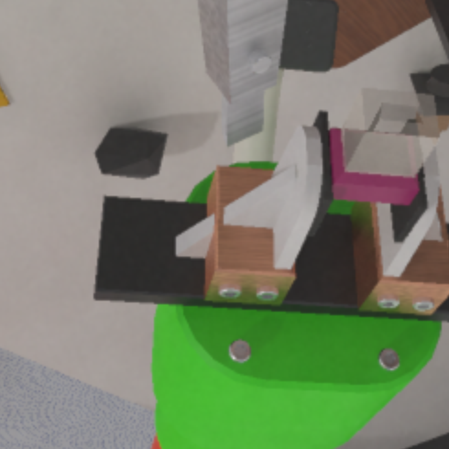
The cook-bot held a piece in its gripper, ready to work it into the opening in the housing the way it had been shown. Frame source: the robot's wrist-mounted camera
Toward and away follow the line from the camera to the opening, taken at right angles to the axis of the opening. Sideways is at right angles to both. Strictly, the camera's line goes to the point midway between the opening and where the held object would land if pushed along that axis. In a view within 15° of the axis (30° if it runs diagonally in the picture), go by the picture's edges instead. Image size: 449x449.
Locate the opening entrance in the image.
(400, 112)
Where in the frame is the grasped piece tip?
(240, 133)
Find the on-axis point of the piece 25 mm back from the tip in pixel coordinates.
(241, 23)
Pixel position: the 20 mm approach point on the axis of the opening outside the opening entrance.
(438, 45)
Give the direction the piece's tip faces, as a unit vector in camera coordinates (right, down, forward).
[-0.01, 0.69, 0.72]
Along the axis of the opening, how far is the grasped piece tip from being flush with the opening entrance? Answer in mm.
3 mm
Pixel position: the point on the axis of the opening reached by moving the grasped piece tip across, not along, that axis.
(406, 102)
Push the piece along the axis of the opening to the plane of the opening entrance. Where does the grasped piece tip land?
(237, 144)
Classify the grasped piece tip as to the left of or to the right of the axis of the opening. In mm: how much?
Left, 23 mm
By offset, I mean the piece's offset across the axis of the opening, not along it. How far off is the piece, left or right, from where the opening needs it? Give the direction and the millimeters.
23 mm left
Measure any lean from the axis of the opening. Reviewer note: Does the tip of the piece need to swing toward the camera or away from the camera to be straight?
The tip needs to swing 3° away from the camera.
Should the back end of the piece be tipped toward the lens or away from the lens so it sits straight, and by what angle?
Toward the lens, 3°
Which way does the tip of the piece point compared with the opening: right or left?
Right
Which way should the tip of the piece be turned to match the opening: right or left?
Left
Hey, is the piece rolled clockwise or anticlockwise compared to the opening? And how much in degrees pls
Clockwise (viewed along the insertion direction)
Anticlockwise, 30 deg
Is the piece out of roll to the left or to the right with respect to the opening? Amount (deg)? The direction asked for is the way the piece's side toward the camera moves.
Right, 30 deg
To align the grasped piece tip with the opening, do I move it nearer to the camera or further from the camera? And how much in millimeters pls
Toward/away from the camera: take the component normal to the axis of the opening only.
Further, 20 mm
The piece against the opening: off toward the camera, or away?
toward the camera
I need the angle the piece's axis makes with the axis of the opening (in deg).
12 deg
